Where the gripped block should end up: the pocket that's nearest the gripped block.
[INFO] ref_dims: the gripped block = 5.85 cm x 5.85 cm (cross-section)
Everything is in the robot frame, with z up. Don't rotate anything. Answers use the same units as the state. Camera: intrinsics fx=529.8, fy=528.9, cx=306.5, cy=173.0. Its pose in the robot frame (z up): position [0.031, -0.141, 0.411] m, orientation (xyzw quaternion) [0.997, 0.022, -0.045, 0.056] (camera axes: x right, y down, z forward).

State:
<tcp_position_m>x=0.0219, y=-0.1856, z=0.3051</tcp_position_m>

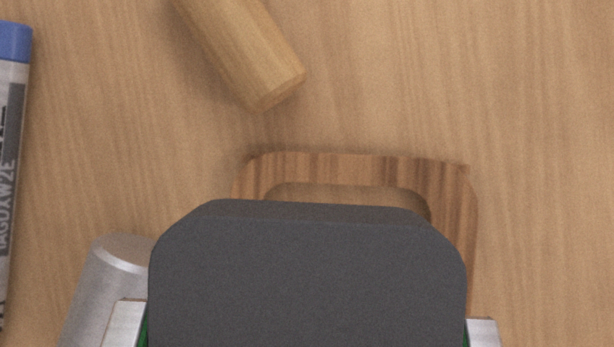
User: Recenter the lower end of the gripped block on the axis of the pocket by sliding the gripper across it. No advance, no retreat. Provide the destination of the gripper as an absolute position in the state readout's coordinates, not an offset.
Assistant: x=0.0286, y=-0.1906, z=0.3051
